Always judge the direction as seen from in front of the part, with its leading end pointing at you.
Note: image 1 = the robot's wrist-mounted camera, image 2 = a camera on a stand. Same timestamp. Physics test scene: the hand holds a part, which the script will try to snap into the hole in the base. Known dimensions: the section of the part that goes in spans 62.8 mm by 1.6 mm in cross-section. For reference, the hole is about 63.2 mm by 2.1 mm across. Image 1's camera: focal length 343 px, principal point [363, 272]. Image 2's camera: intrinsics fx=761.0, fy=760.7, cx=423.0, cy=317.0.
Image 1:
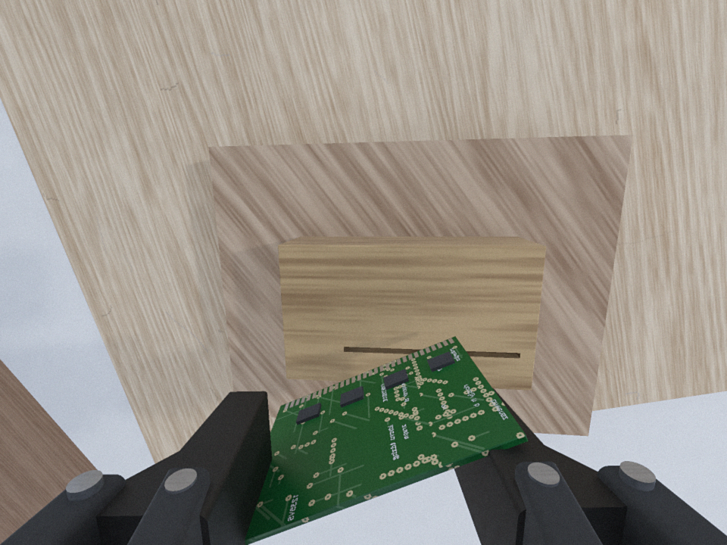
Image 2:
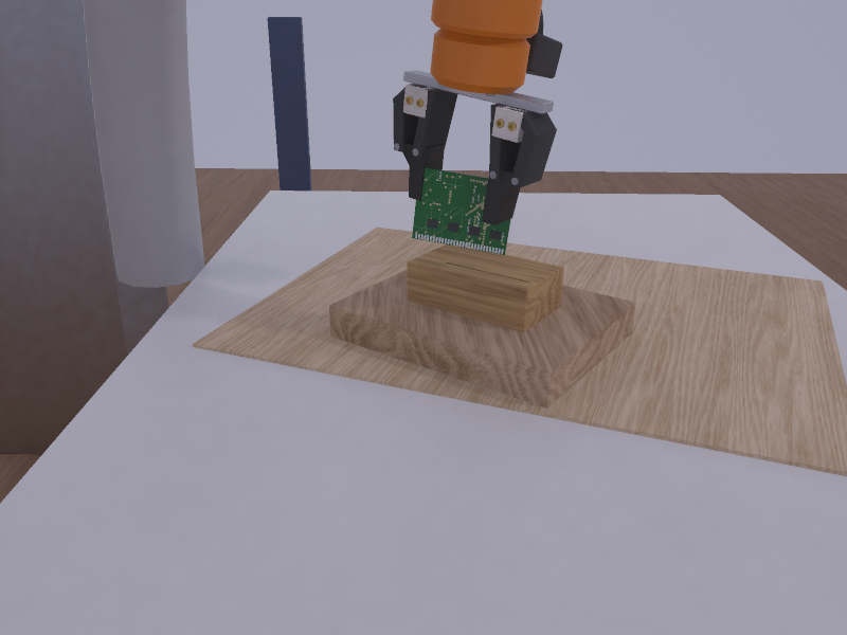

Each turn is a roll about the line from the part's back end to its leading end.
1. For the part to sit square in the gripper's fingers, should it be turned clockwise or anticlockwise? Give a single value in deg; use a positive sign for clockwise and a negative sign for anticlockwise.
-23
